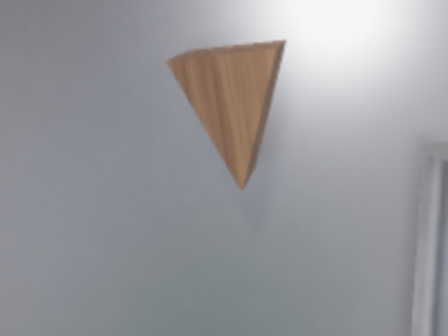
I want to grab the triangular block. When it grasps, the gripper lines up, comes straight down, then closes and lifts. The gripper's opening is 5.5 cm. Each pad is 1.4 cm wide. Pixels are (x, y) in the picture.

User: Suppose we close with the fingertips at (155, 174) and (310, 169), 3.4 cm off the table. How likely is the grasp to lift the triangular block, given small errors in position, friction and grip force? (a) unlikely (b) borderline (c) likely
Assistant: b
